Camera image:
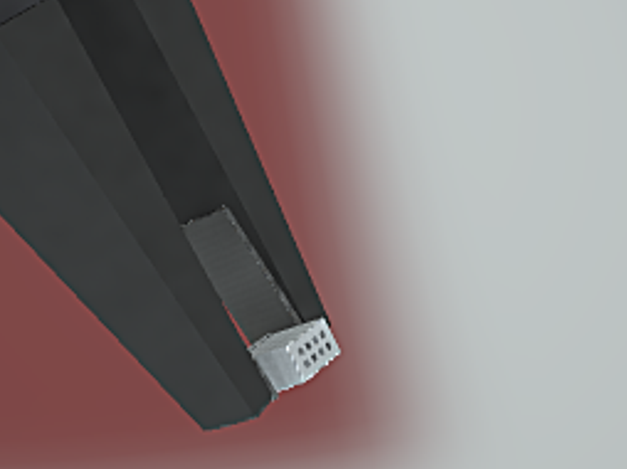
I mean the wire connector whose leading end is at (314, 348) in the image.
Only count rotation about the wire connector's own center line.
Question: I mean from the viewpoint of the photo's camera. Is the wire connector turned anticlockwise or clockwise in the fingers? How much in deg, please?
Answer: 9 degrees clockwise
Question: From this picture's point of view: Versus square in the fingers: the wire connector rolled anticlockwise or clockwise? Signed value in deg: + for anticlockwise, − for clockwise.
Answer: -9
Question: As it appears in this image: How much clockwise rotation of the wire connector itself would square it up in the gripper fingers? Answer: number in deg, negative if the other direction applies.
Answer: -9
